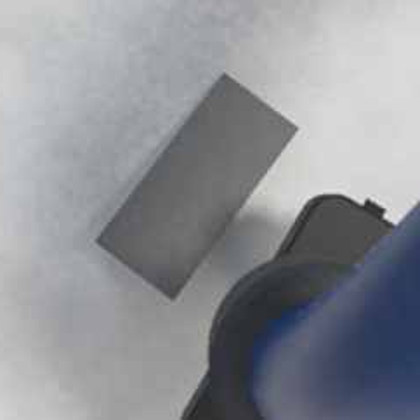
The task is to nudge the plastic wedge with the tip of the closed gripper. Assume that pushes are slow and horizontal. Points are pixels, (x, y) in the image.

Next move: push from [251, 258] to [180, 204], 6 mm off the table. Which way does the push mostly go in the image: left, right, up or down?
left

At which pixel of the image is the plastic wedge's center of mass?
[181, 207]

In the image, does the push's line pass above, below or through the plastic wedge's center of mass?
Through it

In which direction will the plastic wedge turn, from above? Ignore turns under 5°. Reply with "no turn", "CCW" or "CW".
no turn
